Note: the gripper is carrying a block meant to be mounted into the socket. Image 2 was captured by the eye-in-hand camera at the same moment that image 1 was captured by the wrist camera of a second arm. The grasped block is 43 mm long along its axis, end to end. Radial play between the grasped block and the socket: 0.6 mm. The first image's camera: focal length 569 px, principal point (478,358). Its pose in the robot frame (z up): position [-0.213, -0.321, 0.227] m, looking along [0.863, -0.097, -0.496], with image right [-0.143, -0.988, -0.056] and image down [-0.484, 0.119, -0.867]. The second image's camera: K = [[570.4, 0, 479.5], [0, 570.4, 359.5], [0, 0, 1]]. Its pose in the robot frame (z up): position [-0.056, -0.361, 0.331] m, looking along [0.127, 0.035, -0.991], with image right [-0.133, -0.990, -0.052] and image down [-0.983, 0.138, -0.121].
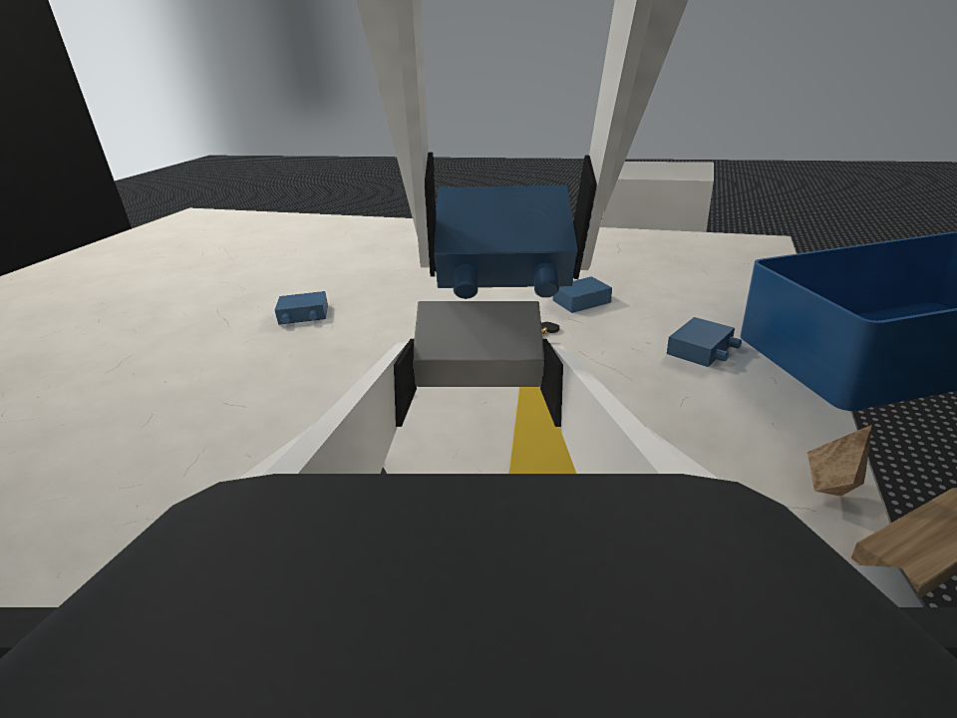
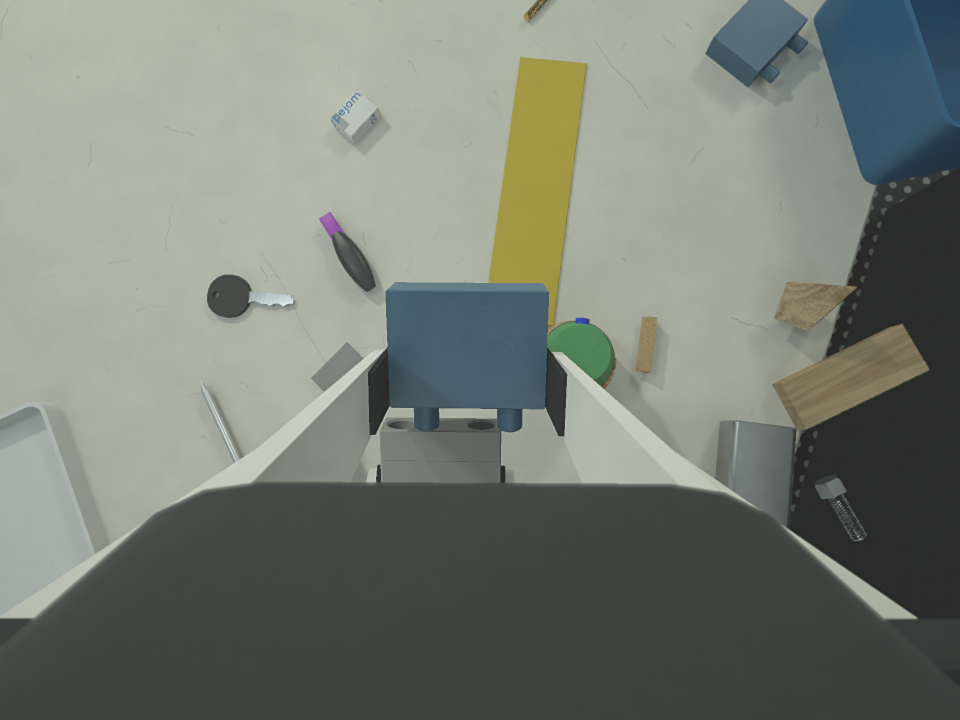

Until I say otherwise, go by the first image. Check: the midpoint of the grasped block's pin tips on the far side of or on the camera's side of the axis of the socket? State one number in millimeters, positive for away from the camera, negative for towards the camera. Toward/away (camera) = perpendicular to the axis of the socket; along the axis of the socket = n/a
-8.0
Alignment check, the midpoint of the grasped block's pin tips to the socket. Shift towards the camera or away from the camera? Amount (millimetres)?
8.0 mm away
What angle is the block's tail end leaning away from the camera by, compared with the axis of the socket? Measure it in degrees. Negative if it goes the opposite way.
-3
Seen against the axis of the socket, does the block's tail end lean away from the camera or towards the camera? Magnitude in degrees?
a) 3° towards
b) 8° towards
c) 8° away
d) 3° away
a
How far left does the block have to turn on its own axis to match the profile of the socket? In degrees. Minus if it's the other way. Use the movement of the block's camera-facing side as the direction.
-1
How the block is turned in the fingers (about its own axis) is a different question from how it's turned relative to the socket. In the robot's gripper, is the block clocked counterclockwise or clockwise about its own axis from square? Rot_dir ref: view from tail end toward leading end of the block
clockwise
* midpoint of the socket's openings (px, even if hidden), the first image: (478,314)
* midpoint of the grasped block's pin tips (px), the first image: (506,291)
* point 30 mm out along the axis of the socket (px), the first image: (478,253)
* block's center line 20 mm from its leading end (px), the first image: (504,247)
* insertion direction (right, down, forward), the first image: [0.00, 0.76, -0.65]
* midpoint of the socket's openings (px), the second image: (441,423)
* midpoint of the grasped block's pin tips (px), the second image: (468,427)
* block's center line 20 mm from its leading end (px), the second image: (468,363)
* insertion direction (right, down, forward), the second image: [-0.01, 0.97, 0.23]
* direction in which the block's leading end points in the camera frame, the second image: [-0.01, 0.96, 0.27]
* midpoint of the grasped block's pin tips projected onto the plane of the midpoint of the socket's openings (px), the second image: (468,433)
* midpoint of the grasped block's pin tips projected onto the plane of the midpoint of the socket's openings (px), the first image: (506,295)
